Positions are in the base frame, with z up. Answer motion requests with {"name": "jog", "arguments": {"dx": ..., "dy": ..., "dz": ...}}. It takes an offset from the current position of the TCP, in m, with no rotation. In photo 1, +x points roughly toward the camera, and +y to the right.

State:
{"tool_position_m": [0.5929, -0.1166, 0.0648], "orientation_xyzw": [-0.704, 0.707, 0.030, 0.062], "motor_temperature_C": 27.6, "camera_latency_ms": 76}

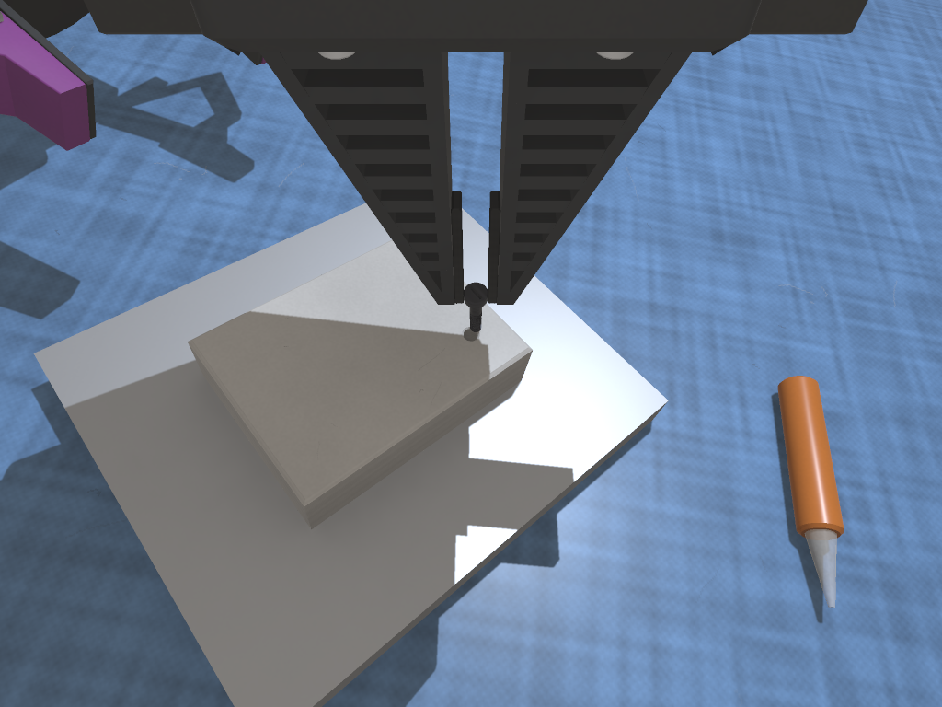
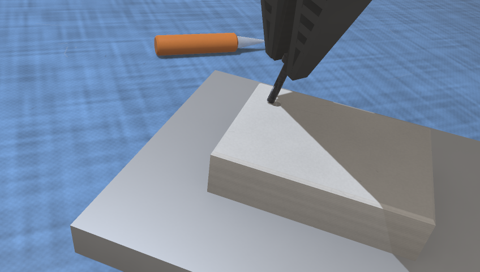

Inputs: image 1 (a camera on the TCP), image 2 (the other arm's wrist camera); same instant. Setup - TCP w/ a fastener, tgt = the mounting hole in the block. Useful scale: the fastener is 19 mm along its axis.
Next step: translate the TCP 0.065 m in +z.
{"name": "jog", "arguments": {"dx": 0.0000, "dy": 0.0000, "dz": 0.0650}}

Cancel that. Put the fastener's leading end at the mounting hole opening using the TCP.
{"name": "jog", "arguments": {"dx": 0.0018, "dy": -0.0012, "dz": -0.0005}}
